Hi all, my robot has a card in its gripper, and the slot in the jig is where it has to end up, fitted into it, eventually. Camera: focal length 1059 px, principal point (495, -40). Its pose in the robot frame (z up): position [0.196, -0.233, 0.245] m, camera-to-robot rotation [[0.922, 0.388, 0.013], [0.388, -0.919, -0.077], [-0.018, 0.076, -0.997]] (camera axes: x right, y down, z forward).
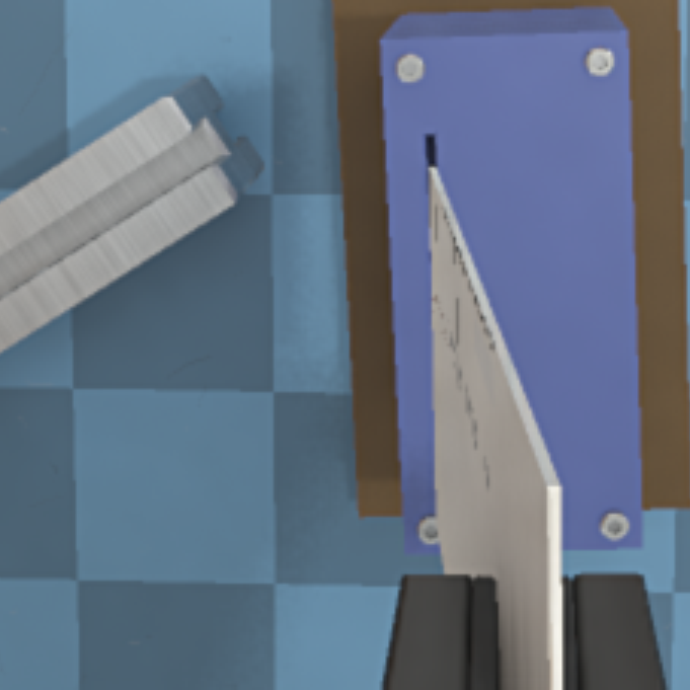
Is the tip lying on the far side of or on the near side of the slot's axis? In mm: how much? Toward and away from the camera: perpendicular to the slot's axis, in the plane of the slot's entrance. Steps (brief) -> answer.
Tip at (435, 345), slot at (435, 276)
Gap along the axis ≈ 45.3 mm
Pushed straight in, it lands at (453, 241)
Its miss has a component of 37.1 px to the near side
Scale that way ≈ 5.09 px/mm
Offset = 37.1 / 5.09 = 7.3 mm
Final answer: Near side, 7.3 mm
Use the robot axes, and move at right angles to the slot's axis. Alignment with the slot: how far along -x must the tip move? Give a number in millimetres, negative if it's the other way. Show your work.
Move right ≈ -2.1 mm, along [0.98, 0.21, 0.00]
Move to the far side ≈ 7.3 mm, along [0.21, -0.98, 0.00]
x: -2.1 × 0.98 + 7.3 × 0.21 = -0.5 mm
Final answer: 0.5
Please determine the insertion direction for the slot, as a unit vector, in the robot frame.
[0.00, 0.00, -1.00]
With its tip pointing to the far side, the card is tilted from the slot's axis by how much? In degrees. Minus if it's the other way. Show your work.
Tip at (435, 345)
50 mm back along its center line: (483, 550)
If it were straight, that would be at (398, 561)
The difference has a component of 22.4 px to the near side
At about 9.38 px/mm, that's 22.4 / 9.38 = 2.4 mm
Its rear end leans asin(2.4 / 50) = 3° that way, so its tip points to the far side
Final answer: 3
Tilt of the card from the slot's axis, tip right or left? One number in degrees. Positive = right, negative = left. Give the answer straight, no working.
-10
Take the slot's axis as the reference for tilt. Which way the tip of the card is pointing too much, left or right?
It points too much to the left.
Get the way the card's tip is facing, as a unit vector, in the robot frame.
[-0.15, -0.08, -0.99]
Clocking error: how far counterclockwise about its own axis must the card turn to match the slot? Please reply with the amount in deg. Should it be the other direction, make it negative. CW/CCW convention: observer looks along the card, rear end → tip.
1
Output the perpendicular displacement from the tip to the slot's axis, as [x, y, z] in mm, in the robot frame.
[-0.5, -7.6, 0.0]
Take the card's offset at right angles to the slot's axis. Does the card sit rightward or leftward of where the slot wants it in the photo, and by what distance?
Rightward, 2.1 mm
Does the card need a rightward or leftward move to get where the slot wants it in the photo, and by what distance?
Leftward, 2.1 mm
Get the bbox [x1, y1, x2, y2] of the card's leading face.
[429, 175, 441, 512]
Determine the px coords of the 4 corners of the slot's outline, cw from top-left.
(425, 139), (434, 138), (446, 410), (437, 411)
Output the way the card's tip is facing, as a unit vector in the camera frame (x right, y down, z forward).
[-0.15, -0.06, 0.99]
